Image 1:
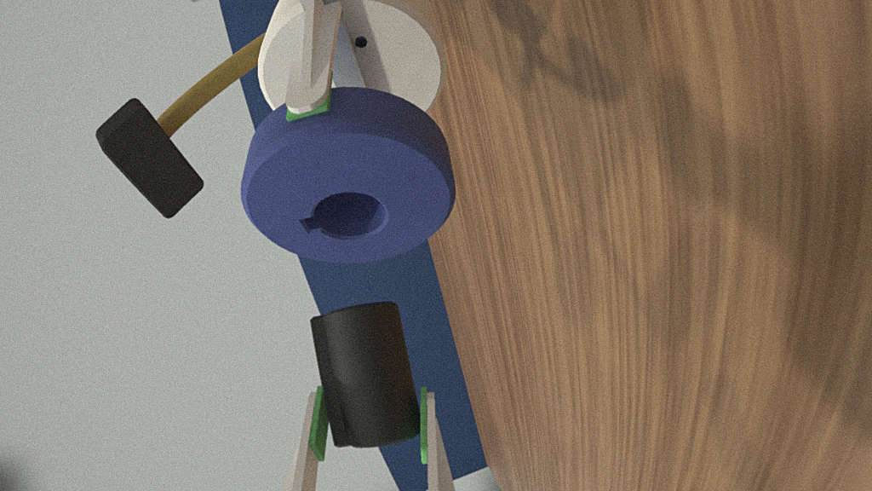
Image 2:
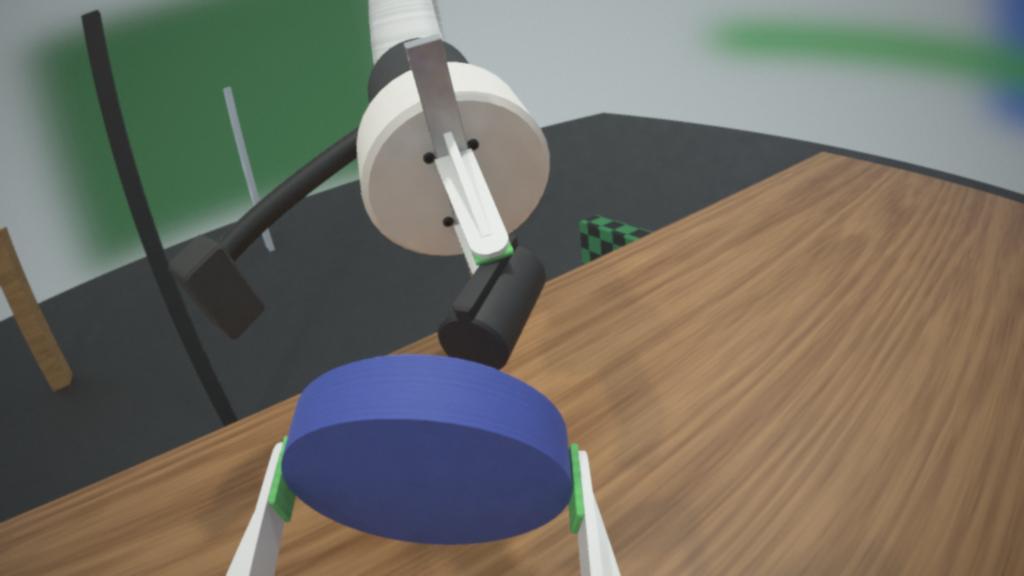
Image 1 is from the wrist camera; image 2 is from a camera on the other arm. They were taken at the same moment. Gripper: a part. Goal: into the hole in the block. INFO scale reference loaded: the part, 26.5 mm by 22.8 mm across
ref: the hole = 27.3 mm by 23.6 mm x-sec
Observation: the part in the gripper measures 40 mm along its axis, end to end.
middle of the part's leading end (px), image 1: [360, 308]
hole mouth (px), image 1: [349, 217]
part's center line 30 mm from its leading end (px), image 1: [379, 407]
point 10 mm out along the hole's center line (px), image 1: [349, 243]
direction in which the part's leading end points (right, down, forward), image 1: [-0.20, -0.95, 0.24]
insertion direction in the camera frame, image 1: [-0.09, -0.82, 0.56]
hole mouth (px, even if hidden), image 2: [446, 433]
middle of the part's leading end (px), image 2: [471, 347]
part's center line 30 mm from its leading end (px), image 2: [505, 286]
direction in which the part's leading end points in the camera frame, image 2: [-0.35, 0.59, -0.73]
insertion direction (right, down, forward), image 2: [0.00, 0.66, -0.75]
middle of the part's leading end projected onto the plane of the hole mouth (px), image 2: [467, 436]
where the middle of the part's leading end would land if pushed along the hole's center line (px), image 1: [358, 226]
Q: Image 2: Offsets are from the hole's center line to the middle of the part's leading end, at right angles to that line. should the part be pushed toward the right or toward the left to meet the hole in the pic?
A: toward the left
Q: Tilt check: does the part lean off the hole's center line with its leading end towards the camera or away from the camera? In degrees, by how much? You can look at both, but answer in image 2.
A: towards, 1°
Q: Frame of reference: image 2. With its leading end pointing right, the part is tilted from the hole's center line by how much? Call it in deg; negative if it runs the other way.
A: -21
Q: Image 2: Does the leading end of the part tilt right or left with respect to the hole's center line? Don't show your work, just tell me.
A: left
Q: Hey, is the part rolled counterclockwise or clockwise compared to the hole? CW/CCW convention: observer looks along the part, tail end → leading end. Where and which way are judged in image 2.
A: clockwise
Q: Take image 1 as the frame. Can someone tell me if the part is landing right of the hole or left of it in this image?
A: It's landing right of it.
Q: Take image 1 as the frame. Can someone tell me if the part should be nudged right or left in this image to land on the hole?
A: It should be nudged left.
